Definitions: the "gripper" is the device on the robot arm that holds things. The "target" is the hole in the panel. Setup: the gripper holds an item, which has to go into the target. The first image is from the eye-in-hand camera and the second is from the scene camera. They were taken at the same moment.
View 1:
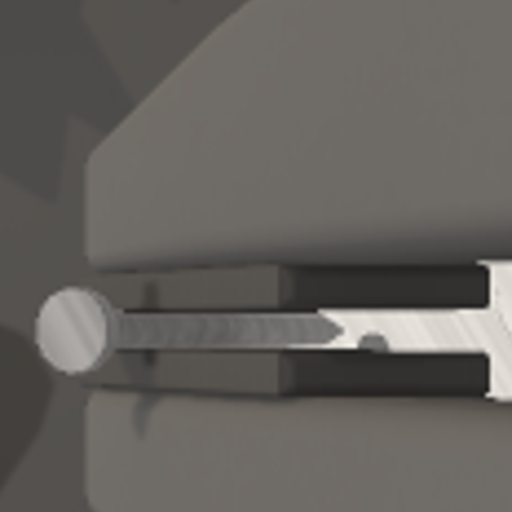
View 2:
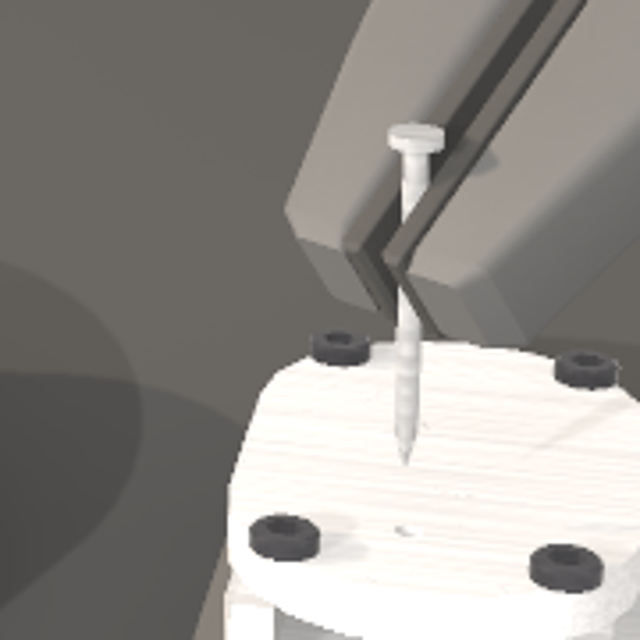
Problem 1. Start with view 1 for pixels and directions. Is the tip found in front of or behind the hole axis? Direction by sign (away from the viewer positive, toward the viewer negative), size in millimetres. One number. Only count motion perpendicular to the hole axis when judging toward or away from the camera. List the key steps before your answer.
View 1: tip at [342, 330], hole at [373, 351]
View 2: tip at [404, 465], hole at [409, 531]
Let g be the gap along the axis, d the offset away from view 1's camera, and s the offset downward in view 1
s ≈ -1.2 mm
In view 1 it looks 1.6 mm out along the axis: 0.47 g + 0.88 d + 0.01 s = 1.6
In view 2 it looks 4.9 mm out along the axis: 0.91 g - 0.33 d - 0.25 s = 4.9
Solving: g = 4.8 mm, d = -0.7 mm
Answer: -0.7
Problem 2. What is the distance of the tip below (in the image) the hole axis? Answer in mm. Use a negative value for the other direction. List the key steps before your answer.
Tip at [342, 330], hole at [373, 351]
Gap along the axis ≈ 4.8 mm
Pushed straight in, it lands at [384, 330]
Its miss has a component of 20.9 px toward the top of the picture
Scale that way ≈ 17.6 px/mm
Offset = 20.9 / 17.6 = 1.2 mm
Answer: -1.2
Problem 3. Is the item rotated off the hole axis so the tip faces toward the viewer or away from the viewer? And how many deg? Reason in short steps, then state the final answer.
If it were straight, the item would be seen about 29° from end-on
It's seen about 29° from end-on
Its rear end leans 29 - 29 = 0°
Answer: 0 deg
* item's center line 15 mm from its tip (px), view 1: [198, 330]
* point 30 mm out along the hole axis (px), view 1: [75, 355]
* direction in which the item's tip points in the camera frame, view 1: [0.65, 0.00, 0.76]
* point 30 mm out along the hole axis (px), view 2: [423, 155]
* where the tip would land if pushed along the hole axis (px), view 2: [402, 523]
